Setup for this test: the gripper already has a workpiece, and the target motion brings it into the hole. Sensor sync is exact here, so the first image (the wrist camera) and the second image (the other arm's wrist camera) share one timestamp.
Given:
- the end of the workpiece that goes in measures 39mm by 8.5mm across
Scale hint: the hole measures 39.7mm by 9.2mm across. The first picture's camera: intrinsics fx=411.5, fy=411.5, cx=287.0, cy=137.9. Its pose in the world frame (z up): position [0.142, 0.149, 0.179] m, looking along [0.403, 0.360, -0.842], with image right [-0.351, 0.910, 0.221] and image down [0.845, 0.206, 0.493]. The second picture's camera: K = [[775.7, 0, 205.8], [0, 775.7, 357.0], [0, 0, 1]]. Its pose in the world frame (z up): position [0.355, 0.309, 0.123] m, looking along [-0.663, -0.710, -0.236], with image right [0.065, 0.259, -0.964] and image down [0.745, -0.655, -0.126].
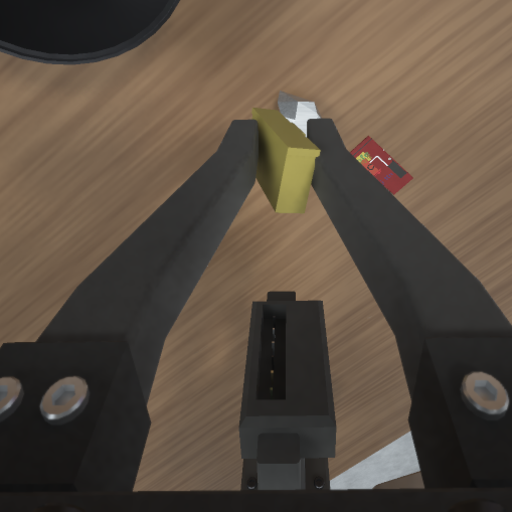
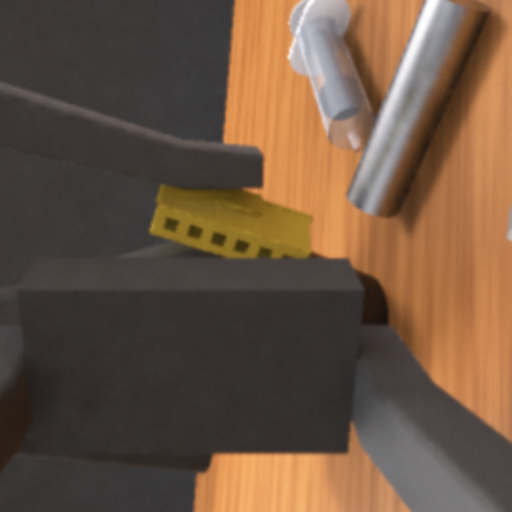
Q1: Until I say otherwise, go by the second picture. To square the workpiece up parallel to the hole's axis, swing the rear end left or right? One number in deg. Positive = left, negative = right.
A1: 5.8
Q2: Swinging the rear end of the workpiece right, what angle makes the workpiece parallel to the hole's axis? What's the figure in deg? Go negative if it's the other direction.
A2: -5.8
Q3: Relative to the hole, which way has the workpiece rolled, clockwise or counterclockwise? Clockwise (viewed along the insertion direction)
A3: Counterclockwise
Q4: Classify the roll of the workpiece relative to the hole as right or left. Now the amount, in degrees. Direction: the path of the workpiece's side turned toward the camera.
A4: 17.2 degrees right
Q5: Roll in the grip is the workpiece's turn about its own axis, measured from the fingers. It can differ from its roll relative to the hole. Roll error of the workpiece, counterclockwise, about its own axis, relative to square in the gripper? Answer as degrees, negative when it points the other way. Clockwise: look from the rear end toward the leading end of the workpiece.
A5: 17.8
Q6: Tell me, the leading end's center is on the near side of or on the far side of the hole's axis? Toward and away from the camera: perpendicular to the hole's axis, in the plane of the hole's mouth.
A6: Near side
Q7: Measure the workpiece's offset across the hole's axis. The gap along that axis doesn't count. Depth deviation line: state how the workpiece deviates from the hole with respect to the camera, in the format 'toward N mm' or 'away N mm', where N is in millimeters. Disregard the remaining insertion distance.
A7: toward 1 mm
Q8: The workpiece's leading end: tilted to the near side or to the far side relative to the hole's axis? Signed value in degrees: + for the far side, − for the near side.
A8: 11.3
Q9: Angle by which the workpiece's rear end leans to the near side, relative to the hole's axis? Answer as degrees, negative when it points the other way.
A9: 11.3
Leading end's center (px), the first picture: (270, 183)
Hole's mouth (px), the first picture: (272, 345)
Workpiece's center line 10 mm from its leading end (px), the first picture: (276, 153)
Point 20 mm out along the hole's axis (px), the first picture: (271, 301)
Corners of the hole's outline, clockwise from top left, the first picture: (262, 304), (286, 304), (285, 399), (255, 400)
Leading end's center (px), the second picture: (229, 243)
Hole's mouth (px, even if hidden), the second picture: (202, 359)
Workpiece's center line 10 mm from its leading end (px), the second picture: (232, 223)
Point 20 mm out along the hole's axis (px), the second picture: (203, 313)
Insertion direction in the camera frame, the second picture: [0.00, 0.45, -0.89]
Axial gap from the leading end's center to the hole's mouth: 61 mm
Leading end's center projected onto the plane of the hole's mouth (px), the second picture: (239, 354)
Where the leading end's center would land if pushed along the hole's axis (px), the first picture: (275, 331)
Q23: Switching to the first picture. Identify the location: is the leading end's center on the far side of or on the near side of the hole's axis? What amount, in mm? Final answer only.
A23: 6 mm to the far side
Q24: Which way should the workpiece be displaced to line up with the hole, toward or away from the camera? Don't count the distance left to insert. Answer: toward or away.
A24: toward
